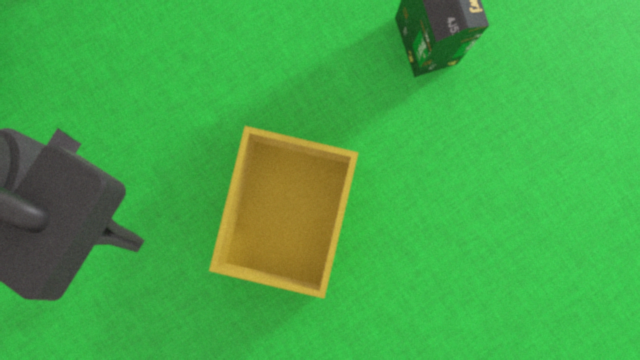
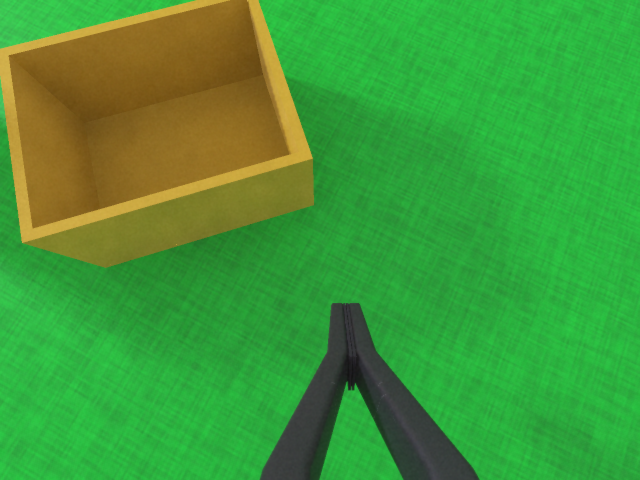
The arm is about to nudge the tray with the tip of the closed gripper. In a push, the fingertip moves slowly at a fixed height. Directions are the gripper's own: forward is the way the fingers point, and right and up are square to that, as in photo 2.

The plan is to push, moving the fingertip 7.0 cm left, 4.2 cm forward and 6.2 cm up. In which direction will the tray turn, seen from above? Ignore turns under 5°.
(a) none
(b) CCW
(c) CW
a
